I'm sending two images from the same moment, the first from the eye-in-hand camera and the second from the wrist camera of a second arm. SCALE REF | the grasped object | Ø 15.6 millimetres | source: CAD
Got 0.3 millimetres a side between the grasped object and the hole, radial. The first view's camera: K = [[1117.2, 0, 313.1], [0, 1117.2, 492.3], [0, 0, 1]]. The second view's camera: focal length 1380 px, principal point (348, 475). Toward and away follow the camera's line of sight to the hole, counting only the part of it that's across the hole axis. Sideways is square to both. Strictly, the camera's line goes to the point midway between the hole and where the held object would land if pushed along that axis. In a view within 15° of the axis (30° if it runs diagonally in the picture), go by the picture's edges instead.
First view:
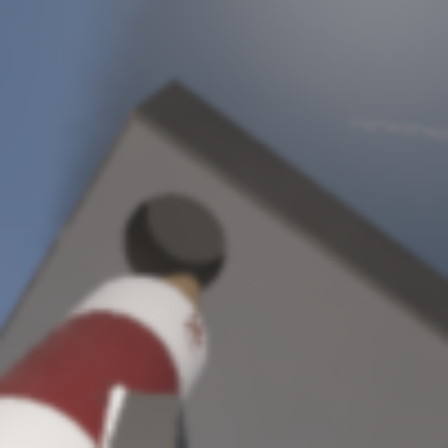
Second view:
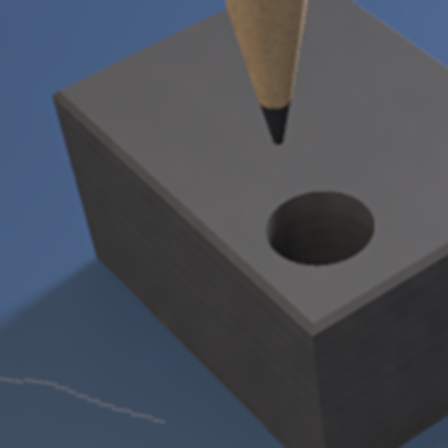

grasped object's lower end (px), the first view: (195, 278)
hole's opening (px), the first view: (174, 246)
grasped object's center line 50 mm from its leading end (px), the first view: (98, 393)
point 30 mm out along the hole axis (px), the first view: (136, 304)
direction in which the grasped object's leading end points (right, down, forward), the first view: [0.10, -0.41, 0.91]
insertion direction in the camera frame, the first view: [0.05, -0.45, 0.89]
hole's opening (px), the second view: (320, 227)
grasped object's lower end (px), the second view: (278, 141)
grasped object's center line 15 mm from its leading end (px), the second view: (271, 55)
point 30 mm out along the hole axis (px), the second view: (303, 56)
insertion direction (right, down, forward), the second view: [0.06, 0.61, 0.79]
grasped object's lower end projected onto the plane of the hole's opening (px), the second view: (287, 218)
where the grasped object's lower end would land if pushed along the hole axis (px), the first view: (209, 251)
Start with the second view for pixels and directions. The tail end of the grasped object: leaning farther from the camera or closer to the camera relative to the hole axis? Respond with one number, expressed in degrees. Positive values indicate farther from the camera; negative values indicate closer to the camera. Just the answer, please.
-3
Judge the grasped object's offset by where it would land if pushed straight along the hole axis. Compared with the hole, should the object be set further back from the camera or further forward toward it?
Further forward
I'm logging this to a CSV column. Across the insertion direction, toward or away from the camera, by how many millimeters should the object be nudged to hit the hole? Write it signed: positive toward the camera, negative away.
3
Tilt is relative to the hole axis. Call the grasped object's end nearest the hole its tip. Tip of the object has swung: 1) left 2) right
1
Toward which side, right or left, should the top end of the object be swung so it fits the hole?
left
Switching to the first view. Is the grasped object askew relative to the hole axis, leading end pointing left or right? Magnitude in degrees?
right, 4°
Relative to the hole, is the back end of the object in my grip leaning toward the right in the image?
No
